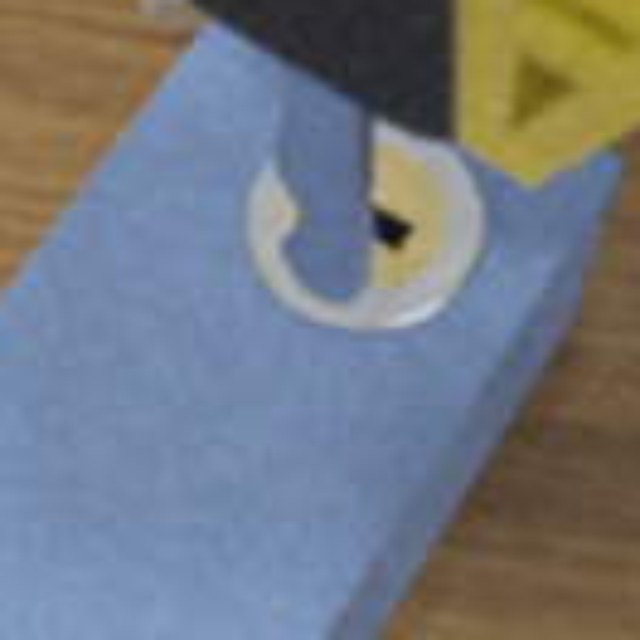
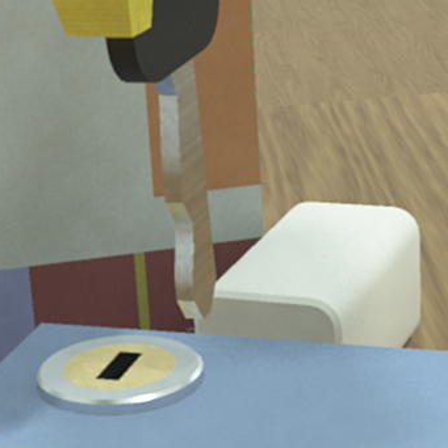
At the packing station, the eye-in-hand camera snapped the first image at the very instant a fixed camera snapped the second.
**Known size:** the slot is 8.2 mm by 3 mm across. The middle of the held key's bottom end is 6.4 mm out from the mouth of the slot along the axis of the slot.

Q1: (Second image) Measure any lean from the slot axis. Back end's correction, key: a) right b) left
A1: a
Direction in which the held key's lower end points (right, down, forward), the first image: [0.04, 0.44, 0.90]
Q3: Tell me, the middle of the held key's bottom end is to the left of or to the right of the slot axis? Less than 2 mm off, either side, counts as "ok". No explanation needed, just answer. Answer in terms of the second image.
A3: Right
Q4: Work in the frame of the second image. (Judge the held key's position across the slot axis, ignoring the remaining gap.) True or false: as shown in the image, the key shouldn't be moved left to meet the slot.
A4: False
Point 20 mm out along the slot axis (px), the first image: (371, 85)
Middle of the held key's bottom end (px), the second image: (198, 314)
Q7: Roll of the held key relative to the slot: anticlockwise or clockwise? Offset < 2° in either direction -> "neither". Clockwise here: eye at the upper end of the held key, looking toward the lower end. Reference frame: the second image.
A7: Clockwise
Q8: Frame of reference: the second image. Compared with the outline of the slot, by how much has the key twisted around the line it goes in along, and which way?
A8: Clockwise, 4°.
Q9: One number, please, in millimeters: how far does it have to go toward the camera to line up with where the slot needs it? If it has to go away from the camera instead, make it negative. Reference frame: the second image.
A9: -2 mm
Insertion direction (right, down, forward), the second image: [0.09, 0.92, 0.39]
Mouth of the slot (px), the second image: (119, 366)
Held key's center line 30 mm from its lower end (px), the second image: (170, 62)
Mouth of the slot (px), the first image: (364, 216)
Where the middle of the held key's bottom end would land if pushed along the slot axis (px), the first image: (322, 320)
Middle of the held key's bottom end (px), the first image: (322, 285)
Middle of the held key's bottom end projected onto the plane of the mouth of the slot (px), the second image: (201, 365)
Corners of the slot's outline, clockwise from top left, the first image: (331, 179), (417, 226), (398, 254), (312, 206)
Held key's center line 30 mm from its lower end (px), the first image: (317, 53)
